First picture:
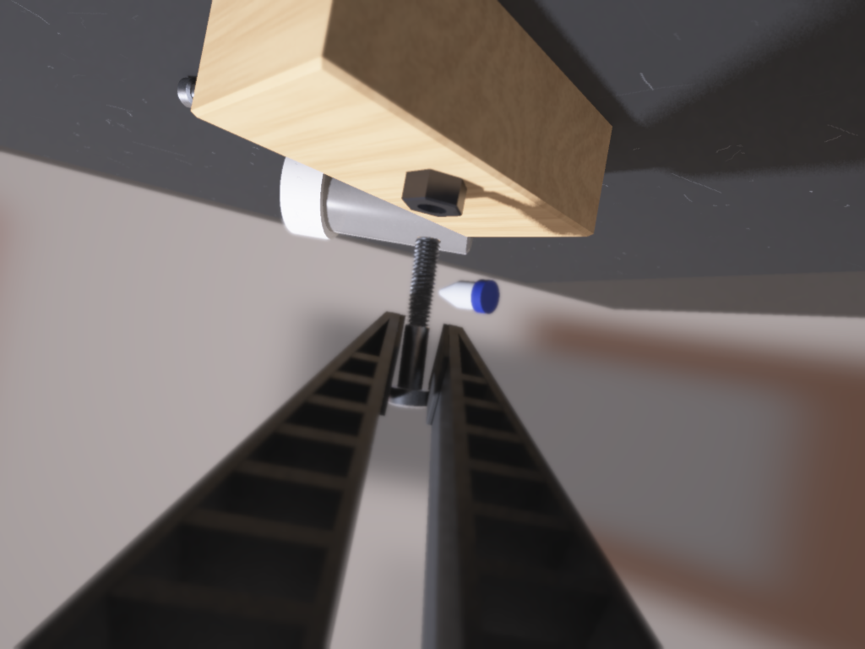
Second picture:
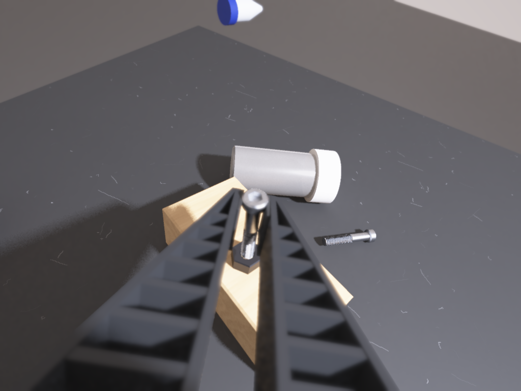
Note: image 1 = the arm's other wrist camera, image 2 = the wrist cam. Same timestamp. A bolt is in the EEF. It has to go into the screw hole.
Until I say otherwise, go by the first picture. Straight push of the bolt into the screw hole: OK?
No. Swing the bolt's rear end 3° to the left, pivoting on its tip. Shift the bolt 5.0 mm away from the viewer. Then push it straight in.
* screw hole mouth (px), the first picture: x=432, y=208
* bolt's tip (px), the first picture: x=428, y=239
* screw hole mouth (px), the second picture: x=247, y=252
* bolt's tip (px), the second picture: x=247, y=253
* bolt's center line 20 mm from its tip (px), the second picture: x=251, y=221
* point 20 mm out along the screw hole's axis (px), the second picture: x=254, y=222
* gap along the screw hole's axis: 7.2 mm
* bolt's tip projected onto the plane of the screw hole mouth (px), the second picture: x=244, y=263
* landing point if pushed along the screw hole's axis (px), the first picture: x=435, y=202
